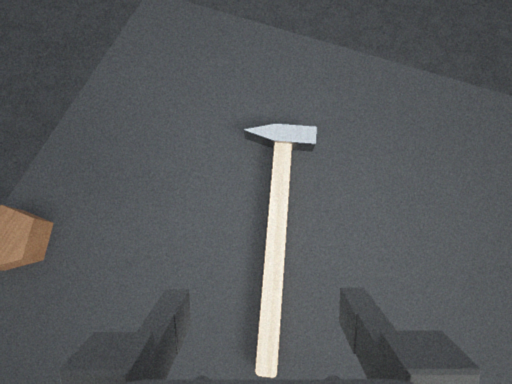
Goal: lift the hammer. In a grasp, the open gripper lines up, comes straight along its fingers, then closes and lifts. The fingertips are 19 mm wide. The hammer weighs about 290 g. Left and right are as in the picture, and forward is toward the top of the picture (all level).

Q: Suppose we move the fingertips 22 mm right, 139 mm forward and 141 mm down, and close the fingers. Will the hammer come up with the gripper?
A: Yes.

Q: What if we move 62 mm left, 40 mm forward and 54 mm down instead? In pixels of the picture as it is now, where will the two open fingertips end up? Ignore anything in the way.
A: (129, 237) and (228, 236)

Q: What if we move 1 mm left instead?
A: (187, 306) and (336, 305)

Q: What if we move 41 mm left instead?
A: (109, 306) and (256, 305)

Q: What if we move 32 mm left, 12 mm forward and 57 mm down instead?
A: (168, 278) and (271, 277)

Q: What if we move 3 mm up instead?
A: (188, 307) and (341, 306)

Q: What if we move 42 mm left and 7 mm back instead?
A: (105, 320) and (254, 319)

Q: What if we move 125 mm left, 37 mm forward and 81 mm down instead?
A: (70, 245) and (157, 244)

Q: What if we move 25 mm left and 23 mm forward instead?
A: (145, 259) and (287, 257)
